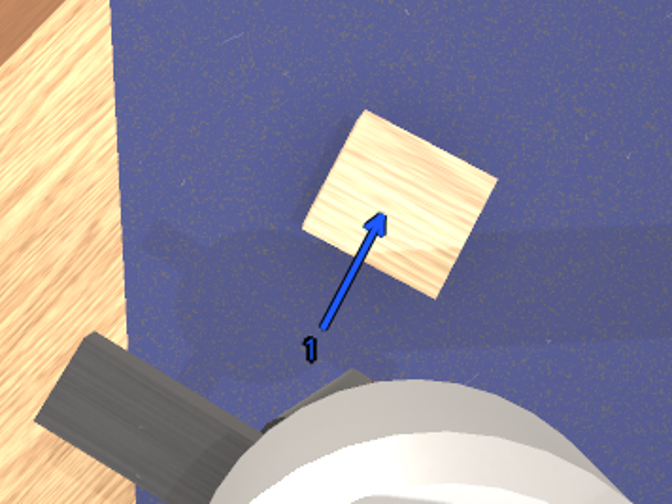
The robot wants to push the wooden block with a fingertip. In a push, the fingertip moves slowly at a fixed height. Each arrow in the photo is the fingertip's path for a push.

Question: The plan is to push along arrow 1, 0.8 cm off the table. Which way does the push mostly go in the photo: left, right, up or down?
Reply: up

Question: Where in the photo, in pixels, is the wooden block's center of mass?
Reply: (392, 202)

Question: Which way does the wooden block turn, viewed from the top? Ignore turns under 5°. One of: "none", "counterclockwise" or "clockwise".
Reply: none
